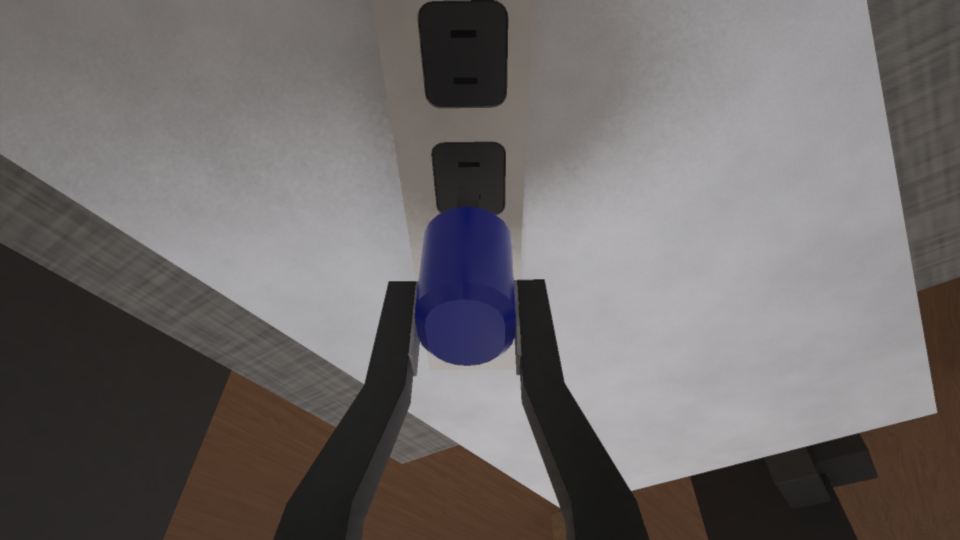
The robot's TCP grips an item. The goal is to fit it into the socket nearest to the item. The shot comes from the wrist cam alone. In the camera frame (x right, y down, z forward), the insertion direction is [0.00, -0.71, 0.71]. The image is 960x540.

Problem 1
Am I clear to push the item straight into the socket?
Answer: Yes. It's lined up and straight, so slide it straight in.
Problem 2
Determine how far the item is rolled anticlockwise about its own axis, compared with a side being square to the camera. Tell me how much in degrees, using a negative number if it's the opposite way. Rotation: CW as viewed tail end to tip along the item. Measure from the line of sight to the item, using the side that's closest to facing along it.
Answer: 3
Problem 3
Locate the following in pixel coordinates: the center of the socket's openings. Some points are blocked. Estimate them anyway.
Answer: (469, 181)
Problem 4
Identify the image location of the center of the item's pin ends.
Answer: (469, 204)
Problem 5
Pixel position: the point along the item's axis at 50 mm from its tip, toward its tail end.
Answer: (465, 333)
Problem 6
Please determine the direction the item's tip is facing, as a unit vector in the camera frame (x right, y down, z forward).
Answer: [0.00, -0.71, 0.71]
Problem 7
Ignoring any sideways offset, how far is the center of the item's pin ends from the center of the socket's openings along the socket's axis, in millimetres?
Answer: 12.3 mm
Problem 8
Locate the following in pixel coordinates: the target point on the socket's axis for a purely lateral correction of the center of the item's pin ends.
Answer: (469, 204)
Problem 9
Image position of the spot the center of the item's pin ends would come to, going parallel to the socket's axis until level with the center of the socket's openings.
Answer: (469, 181)
